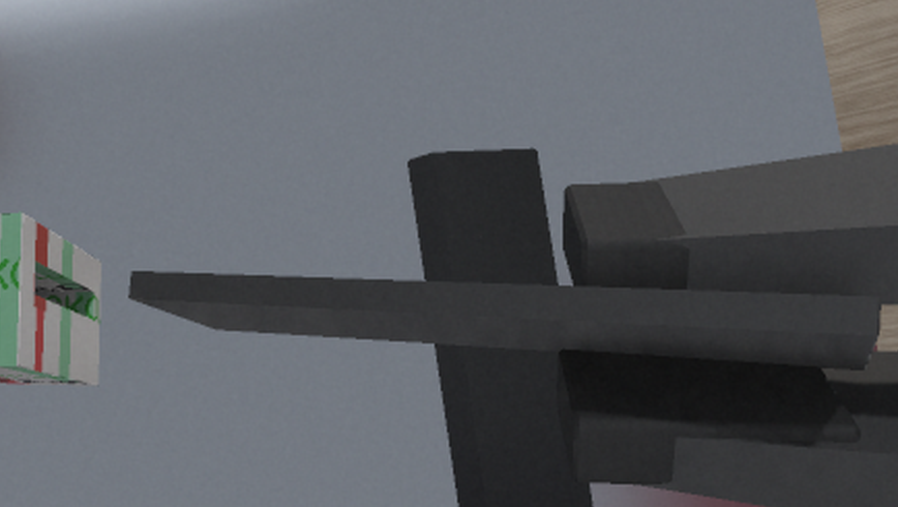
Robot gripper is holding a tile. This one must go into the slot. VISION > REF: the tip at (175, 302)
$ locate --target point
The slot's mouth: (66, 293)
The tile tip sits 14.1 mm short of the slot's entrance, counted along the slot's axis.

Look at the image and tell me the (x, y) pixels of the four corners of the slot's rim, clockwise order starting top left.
(35, 261), (94, 291), (93, 320), (34, 294)

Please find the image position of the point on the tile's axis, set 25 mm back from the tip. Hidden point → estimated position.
(361, 311)

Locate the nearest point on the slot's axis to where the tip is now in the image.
(169, 292)

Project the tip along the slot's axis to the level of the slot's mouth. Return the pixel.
(76, 302)

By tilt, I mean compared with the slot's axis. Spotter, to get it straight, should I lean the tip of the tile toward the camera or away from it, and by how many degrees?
Toward the camera, 13°

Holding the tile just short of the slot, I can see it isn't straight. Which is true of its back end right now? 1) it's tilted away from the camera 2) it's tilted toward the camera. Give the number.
2

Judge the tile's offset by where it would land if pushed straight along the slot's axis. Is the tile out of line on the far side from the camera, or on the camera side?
On the far side from the camera, 5 mm.

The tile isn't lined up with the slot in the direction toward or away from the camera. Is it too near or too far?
Too far

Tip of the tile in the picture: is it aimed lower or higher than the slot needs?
higher

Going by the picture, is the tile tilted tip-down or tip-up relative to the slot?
tip-up

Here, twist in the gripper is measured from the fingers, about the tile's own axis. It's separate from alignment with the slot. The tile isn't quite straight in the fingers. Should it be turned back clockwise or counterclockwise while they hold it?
It should be turned back counterclockwise, 31 degrees.

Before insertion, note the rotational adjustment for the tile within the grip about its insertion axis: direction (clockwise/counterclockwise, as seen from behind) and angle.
Counterclockwise, 31°

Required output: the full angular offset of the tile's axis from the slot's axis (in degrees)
14
